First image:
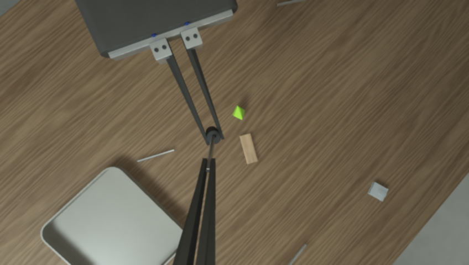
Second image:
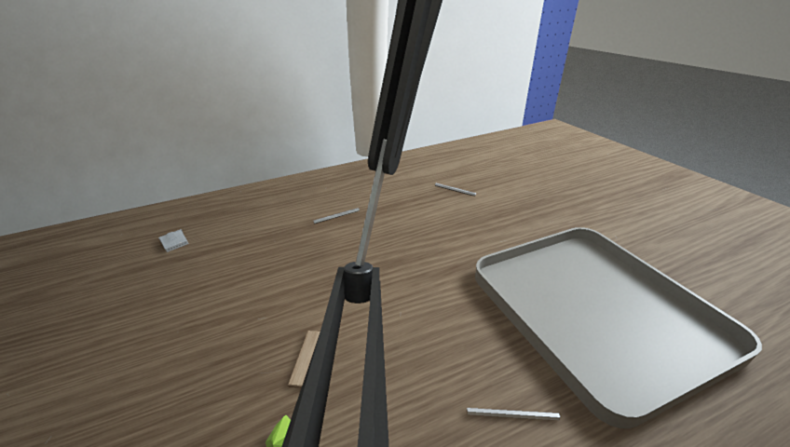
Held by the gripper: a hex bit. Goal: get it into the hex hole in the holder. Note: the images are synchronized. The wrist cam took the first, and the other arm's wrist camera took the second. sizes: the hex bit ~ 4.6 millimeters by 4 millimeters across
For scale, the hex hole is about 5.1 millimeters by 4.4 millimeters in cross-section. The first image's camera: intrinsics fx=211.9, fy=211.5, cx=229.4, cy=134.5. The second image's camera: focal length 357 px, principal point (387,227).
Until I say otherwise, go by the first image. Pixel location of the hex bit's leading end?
(213,137)
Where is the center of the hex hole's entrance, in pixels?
(214,136)
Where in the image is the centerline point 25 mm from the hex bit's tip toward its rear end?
(211,148)
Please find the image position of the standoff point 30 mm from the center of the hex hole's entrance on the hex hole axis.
(218,146)
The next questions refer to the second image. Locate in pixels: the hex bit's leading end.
(359,264)
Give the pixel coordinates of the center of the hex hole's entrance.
(356,267)
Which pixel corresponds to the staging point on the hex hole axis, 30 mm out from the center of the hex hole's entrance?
(355,207)
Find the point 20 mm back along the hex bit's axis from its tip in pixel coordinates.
(368,226)
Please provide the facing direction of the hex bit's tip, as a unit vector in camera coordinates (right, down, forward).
[-0.22, 0.95, 0.20]
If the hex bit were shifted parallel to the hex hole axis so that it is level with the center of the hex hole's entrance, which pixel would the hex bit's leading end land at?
(359,267)
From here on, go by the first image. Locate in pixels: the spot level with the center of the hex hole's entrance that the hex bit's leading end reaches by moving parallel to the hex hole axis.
(213,136)
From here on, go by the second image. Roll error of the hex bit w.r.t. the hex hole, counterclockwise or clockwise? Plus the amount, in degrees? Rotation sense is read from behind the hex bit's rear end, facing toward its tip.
Hard to tell from this view: somewhere between 63° clockwise and 13° clockwise. I'd look again from closer, or from another side.
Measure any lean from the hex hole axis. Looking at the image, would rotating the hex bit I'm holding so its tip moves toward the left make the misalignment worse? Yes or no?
Yes
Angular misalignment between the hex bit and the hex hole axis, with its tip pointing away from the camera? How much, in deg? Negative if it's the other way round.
-1
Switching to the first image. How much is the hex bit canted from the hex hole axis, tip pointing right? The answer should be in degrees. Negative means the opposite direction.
13
